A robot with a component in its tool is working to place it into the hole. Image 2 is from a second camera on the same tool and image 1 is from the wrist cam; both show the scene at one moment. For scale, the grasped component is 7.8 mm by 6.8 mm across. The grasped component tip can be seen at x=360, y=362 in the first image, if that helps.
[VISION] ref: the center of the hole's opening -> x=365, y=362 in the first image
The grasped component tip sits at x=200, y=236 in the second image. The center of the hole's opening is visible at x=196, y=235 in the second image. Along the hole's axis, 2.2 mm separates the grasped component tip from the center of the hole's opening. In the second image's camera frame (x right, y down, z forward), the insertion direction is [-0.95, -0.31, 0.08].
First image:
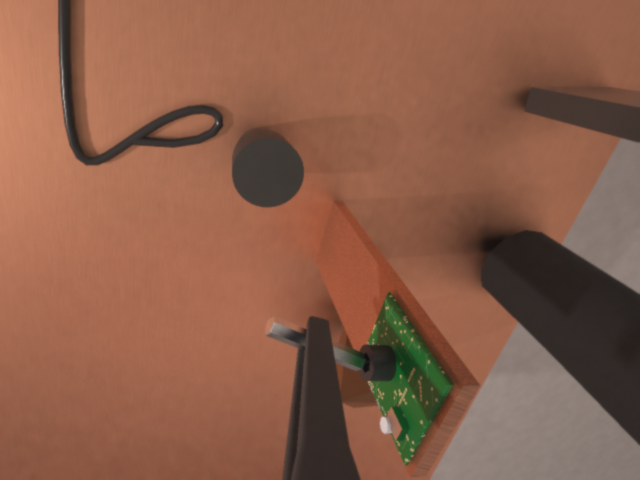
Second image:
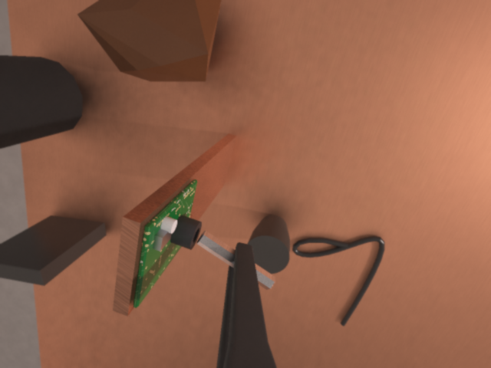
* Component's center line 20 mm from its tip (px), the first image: x=321, y=346
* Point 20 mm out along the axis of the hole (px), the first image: x=320, y=362
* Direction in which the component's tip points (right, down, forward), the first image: [0.81, 0.44, 0.40]
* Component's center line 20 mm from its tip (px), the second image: x=233, y=258
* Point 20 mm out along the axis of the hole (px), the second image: x=234, y=248
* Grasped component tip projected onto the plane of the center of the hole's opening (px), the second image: x=196, y=235
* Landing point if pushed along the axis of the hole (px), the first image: x=365, y=362
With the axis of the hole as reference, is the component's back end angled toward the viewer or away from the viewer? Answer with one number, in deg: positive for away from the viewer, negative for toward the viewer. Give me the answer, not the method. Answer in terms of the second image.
15.0
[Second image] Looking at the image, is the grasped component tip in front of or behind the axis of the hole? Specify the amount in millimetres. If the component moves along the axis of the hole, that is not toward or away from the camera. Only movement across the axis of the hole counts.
0.2 mm behind
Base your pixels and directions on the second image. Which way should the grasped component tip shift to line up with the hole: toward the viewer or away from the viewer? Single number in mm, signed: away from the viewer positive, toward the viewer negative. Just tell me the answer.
-0.2
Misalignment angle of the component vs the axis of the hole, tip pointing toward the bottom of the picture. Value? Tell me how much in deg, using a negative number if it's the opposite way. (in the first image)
16.6
